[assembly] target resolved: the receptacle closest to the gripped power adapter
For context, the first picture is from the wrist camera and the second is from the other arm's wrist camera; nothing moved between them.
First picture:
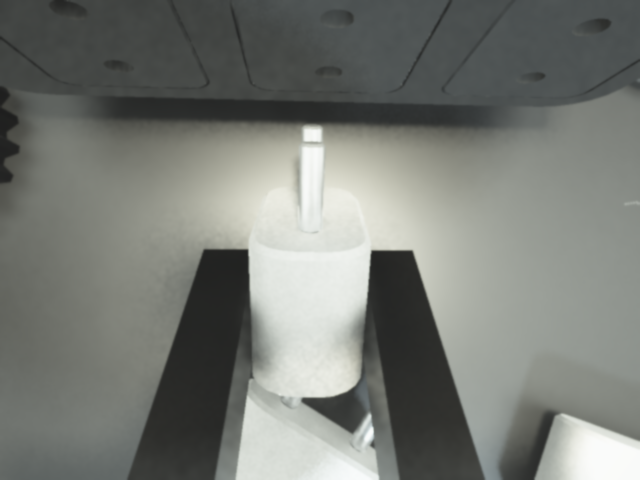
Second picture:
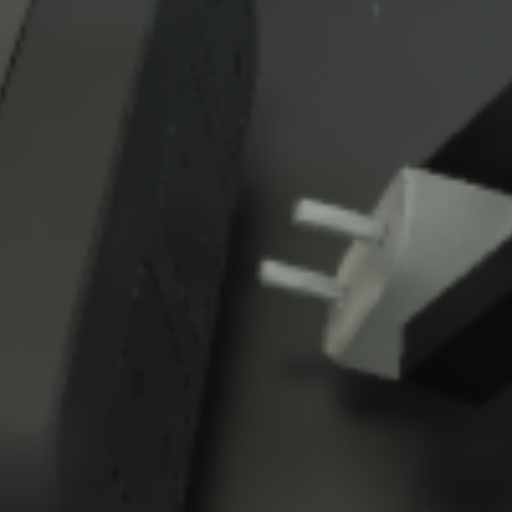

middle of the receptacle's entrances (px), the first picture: (332, 48)
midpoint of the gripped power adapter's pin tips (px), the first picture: (312, 133)
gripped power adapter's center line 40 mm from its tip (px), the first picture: (307, 320)
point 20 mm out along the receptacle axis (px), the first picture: (331, 163)
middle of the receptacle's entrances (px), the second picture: (195, 203)
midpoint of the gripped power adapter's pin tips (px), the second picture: (276, 241)
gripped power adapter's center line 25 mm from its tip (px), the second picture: (416, 279)
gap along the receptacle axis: 13.0 mm
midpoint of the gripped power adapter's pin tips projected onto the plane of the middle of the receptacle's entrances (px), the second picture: (198, 242)
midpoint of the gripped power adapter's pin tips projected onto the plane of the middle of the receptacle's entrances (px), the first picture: (313, 64)
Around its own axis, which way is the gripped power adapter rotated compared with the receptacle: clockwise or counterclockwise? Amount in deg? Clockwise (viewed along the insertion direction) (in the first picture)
counterclockwise, 1 deg
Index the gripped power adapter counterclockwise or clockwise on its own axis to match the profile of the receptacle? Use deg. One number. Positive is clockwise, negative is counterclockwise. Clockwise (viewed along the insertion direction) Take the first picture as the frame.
1
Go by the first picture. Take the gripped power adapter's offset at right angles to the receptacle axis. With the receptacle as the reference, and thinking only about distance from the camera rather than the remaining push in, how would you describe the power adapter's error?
Further from the camera than the target
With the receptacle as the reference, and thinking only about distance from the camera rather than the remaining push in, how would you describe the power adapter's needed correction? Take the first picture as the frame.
Closer to the camera
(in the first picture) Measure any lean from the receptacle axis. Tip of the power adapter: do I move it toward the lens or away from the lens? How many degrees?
Away from the lens, 26°
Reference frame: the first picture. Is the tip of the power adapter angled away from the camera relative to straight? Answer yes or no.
no
